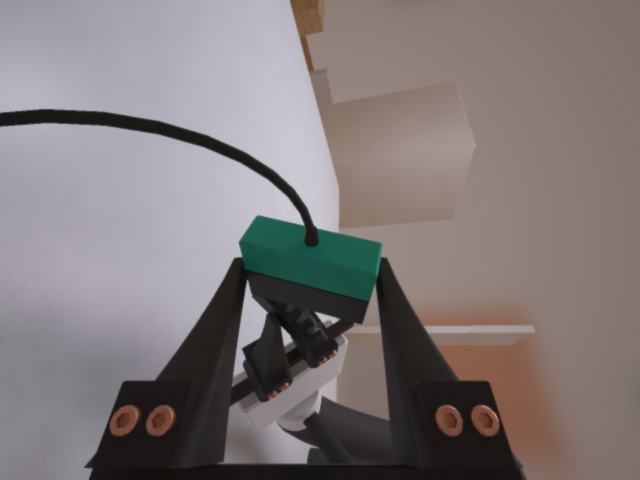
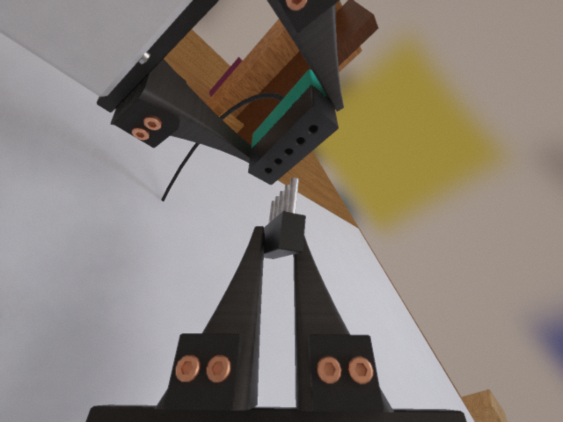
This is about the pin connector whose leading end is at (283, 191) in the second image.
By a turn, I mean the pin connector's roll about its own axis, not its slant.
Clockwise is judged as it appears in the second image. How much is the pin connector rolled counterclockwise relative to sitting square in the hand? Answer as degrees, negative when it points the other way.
-17

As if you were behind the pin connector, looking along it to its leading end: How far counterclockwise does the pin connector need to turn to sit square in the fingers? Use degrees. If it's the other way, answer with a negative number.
17

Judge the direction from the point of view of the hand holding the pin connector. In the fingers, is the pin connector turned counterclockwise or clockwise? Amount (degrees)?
clockwise, 17°

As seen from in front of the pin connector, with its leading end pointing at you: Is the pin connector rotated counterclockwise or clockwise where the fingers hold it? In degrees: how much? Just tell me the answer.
counterclockwise, 17°
